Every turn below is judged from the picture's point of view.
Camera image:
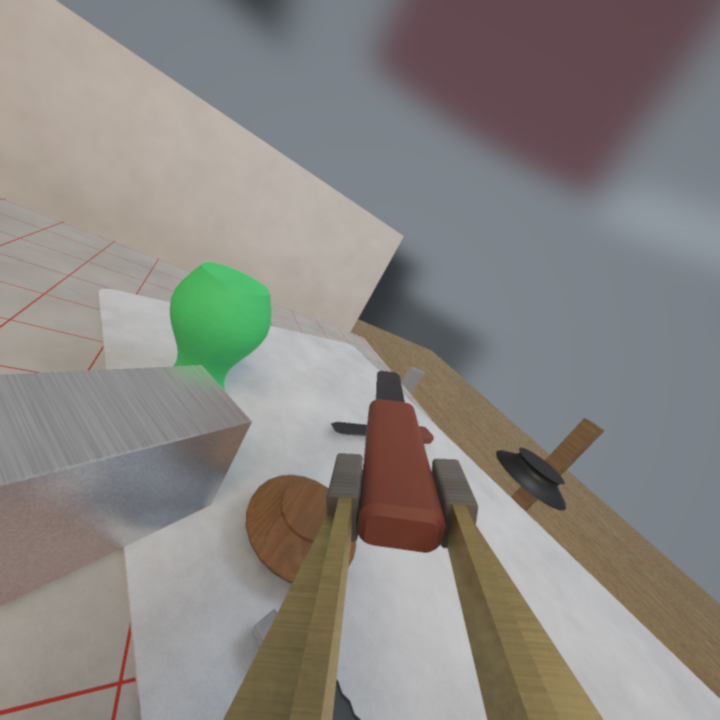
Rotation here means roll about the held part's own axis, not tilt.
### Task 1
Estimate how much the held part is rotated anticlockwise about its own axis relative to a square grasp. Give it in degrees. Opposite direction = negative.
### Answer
-5
